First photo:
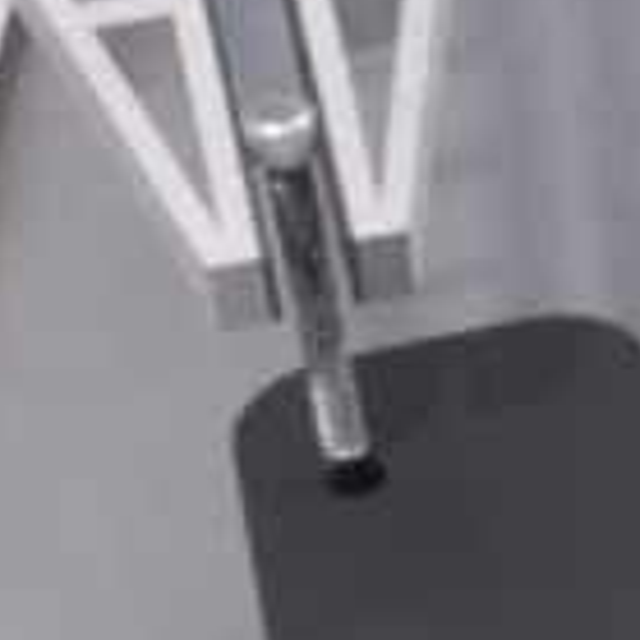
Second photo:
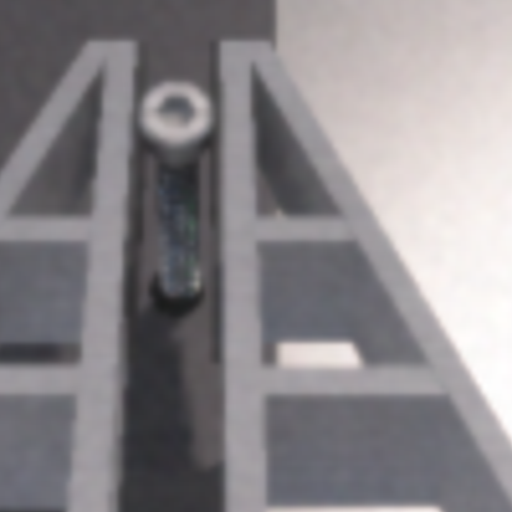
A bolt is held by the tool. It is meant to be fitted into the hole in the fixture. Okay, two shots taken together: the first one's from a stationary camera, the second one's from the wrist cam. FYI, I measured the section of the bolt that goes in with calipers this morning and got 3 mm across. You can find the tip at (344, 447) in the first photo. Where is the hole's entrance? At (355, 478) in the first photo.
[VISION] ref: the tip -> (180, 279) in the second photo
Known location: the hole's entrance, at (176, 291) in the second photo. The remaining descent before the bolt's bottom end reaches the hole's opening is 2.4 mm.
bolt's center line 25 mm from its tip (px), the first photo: (276, 114)
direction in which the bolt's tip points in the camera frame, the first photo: [0.05, 0.77, 0.64]
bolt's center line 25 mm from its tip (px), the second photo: (176, 113)
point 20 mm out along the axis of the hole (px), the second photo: (184, 147)
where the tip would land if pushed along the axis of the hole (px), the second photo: (179, 295)
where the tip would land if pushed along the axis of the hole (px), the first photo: (351, 475)
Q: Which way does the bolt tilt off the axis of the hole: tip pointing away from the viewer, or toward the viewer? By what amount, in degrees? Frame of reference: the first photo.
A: toward, 4 degrees
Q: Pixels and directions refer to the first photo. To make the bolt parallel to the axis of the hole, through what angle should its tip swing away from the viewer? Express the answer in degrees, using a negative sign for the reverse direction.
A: 4
